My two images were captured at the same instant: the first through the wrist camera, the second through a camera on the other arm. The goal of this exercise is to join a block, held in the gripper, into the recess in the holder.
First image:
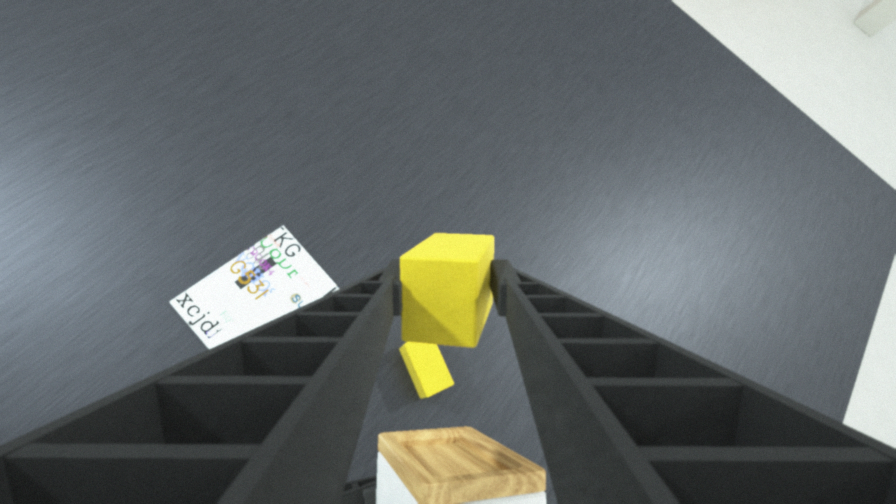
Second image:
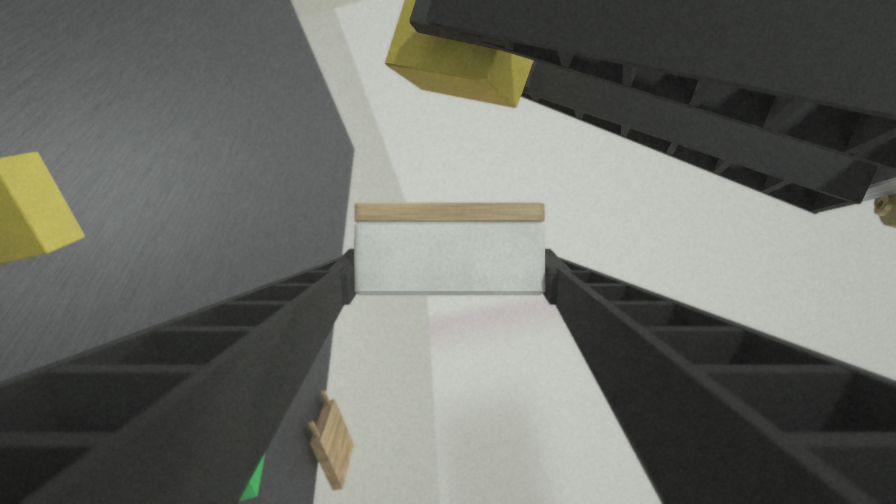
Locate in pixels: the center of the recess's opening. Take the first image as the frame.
[451, 449]

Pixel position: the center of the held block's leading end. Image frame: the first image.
[452, 320]

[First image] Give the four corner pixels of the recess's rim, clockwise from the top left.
[399, 435], [460, 431], [516, 465], [438, 474]

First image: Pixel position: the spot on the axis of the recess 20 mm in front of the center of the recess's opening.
[452, 377]

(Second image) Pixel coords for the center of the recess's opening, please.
[449, 210]

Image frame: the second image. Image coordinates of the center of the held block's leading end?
[449, 86]

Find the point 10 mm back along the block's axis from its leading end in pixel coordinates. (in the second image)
[460, 52]

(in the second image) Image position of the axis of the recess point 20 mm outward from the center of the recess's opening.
[449, 142]

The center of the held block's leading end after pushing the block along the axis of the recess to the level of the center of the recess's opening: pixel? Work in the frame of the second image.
[449, 209]

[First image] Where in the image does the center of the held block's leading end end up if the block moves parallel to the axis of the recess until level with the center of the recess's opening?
[450, 449]

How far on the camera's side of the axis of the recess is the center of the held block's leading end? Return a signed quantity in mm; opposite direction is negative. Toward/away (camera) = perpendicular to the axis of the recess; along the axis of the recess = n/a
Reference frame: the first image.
0

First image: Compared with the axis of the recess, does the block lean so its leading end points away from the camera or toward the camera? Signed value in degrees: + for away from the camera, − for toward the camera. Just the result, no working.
21

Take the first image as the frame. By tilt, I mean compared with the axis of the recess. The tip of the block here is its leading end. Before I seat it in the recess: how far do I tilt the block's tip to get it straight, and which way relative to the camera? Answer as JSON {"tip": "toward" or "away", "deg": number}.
{"tip": "toward", "deg": 21}

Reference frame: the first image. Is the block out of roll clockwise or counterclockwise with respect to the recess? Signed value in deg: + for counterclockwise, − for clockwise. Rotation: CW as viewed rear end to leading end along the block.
-32

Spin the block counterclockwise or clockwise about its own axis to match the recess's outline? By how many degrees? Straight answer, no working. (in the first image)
counterclockwise, 32°

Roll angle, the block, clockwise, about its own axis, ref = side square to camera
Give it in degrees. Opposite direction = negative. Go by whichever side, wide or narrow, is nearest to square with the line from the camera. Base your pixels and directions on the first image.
11

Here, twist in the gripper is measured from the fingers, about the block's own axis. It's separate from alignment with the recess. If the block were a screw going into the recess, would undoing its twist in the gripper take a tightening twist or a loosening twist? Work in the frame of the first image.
It would take a loosening twist of 12 degrees.

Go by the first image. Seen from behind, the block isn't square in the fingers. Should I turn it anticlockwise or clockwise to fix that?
anticlockwise

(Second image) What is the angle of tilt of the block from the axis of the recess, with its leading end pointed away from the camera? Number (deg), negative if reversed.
8

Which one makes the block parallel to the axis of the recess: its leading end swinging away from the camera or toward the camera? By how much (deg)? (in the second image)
toward, 8°
